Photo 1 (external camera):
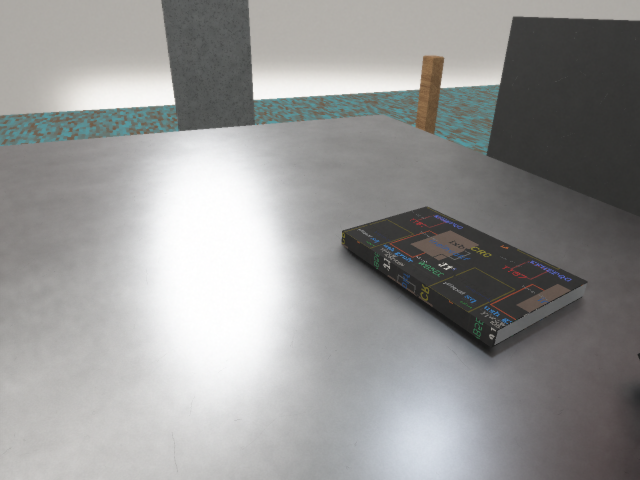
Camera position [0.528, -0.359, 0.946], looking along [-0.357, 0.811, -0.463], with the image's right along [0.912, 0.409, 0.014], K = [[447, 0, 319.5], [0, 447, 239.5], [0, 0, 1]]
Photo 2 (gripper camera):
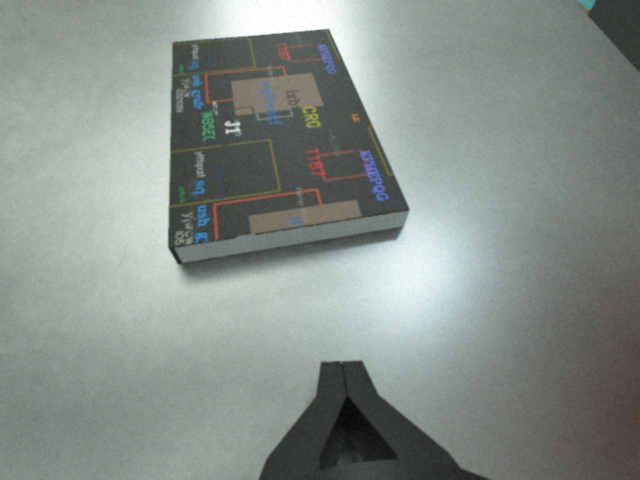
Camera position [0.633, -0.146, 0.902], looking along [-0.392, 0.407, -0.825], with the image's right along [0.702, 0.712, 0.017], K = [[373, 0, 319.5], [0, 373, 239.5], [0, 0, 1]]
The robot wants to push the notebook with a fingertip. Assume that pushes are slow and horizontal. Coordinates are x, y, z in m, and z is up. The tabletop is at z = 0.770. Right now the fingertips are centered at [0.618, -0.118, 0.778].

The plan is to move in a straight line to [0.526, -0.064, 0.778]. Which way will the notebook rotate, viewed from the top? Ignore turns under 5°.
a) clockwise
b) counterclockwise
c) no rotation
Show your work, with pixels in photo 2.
The push goes from [341, 378] to [279, 153].
In photo 2, it goes mostly up.
The center of mass is at [270, 120].
The push's line passes through the center of mass.
Pushing up, through the center of mass, slides it with almost no turn.
Answer: c
